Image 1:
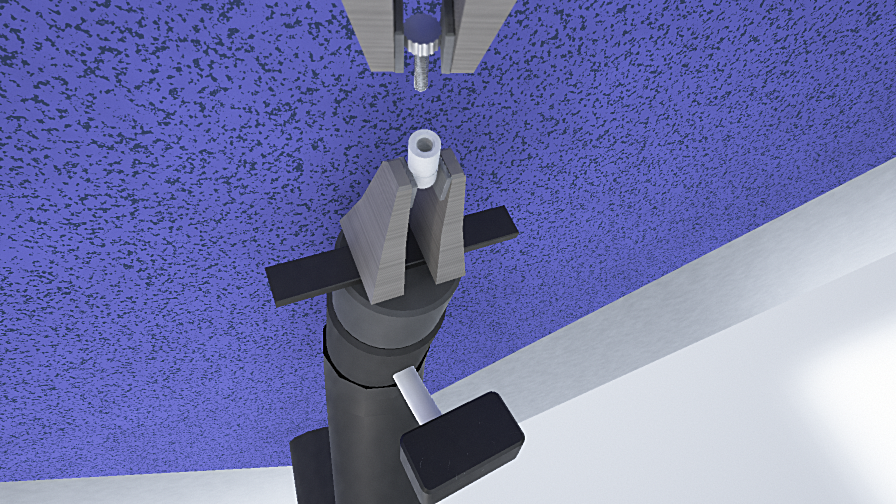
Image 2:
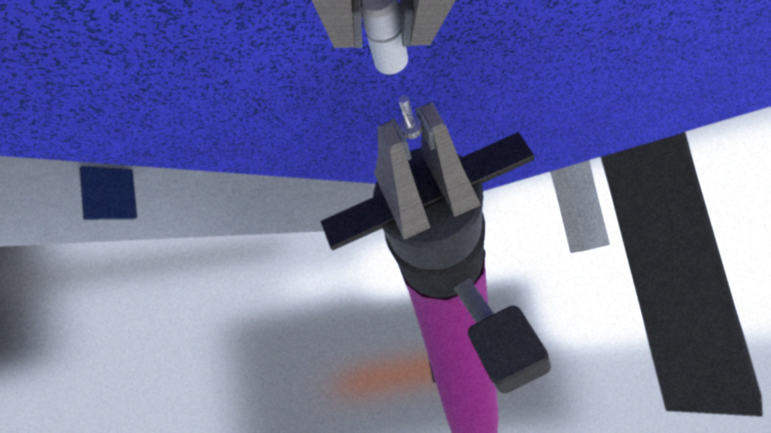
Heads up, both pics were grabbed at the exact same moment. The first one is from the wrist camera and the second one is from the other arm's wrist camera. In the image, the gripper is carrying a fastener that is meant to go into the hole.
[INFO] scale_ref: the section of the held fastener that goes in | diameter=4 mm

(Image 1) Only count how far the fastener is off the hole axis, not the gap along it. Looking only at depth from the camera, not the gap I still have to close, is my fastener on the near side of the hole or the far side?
It's on the far side.

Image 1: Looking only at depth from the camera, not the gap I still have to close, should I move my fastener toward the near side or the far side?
Toward the near side.

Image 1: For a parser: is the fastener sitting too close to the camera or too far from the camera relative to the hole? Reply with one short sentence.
It is too far from the camera.

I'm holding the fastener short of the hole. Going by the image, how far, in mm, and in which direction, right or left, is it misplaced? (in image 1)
2.6 mm, left

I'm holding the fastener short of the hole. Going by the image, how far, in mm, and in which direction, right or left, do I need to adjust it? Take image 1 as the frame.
2.6 mm, right
